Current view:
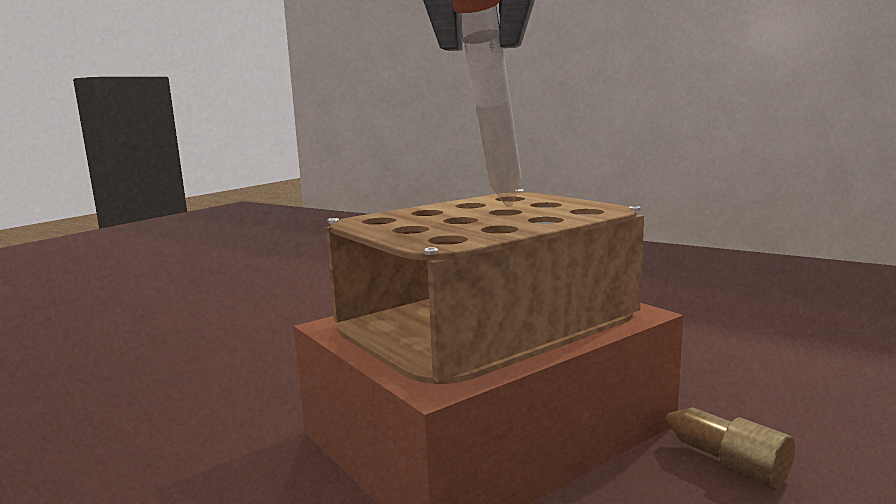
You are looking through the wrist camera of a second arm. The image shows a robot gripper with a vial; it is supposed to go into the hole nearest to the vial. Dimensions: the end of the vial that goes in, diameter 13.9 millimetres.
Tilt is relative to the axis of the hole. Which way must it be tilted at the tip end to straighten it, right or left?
left

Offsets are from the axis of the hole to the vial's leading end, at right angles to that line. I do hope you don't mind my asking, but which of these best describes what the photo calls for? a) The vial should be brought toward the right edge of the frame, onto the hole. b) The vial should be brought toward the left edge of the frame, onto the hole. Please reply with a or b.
b

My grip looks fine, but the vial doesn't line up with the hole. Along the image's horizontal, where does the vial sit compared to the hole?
To the right of it.

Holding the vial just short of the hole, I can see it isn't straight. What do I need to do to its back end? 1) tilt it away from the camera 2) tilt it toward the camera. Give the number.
1
